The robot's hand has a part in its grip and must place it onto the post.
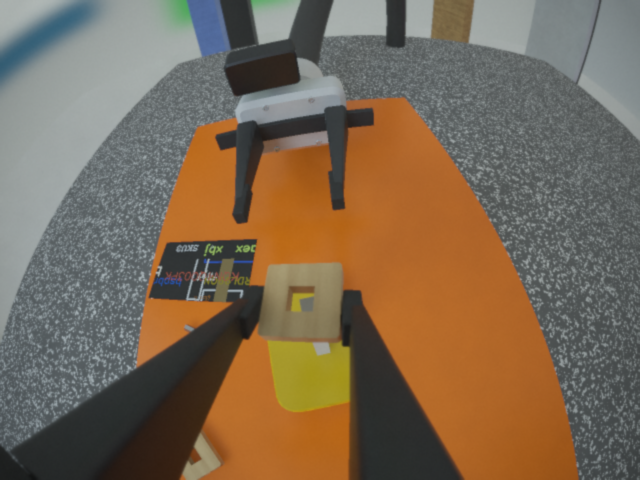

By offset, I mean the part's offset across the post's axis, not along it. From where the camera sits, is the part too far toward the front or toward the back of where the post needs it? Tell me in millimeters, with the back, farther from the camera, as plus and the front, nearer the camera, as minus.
-1.6 mm

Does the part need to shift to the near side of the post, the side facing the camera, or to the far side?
far

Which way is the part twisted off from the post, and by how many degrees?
Clockwise, 16°

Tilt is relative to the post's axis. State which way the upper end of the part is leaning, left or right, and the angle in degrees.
Left, 5 degrees

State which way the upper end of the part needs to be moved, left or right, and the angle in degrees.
Right, 5 degrees

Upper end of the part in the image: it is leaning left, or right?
left

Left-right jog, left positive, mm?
-2.1 mm

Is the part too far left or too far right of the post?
left

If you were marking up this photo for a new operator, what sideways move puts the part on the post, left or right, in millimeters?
Right, 2.1 mm
